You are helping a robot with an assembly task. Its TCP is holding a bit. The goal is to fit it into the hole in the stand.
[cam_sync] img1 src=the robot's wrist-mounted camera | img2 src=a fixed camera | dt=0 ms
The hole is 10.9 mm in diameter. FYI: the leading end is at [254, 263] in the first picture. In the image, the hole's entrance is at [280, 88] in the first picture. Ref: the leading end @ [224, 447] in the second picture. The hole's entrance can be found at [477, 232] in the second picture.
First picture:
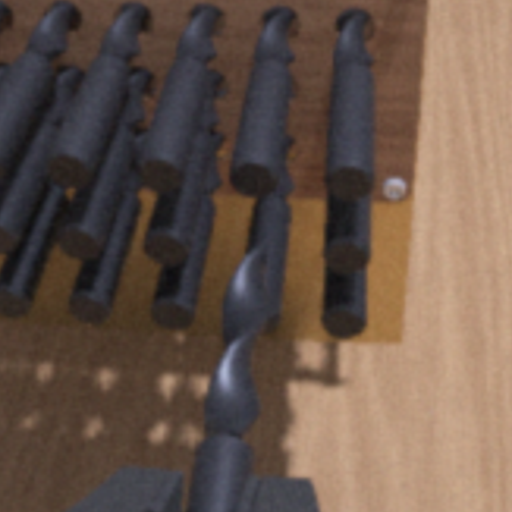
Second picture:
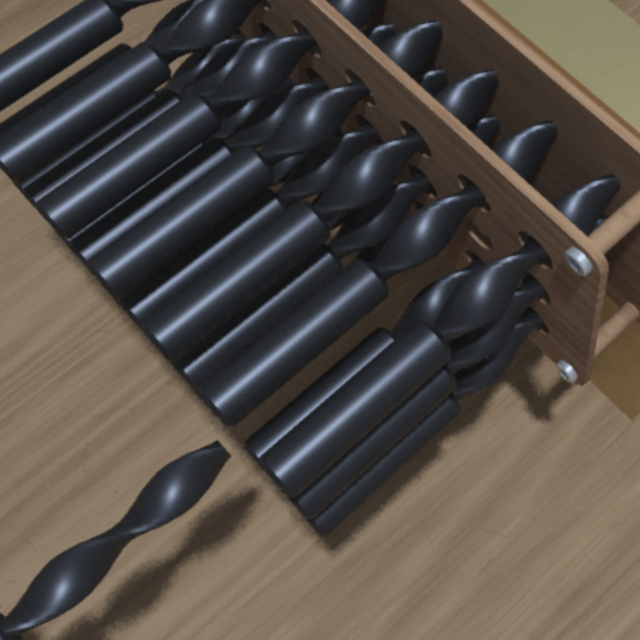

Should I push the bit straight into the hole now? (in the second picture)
Yes. It's lined up and straight, so guide it straight in.
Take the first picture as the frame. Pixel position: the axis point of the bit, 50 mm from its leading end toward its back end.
[227, 440]
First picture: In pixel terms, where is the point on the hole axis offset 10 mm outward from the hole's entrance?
[277, 107]
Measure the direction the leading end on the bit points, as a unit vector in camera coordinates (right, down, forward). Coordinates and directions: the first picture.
[0.04, -0.50, 0.87]
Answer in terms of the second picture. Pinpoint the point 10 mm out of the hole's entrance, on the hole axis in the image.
[446, 259]
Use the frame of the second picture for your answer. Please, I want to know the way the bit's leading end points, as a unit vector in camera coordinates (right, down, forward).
[0.71, -0.61, 0.34]
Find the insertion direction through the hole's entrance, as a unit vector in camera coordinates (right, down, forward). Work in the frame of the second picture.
[0.71, -0.62, 0.34]
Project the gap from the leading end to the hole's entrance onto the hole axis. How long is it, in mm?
74.5 mm
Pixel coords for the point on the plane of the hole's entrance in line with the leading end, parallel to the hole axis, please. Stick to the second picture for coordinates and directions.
[477, 233]
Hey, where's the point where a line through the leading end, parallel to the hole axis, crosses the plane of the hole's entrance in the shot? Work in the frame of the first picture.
[280, 88]
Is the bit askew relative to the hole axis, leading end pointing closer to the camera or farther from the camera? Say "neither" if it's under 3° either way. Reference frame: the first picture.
neither
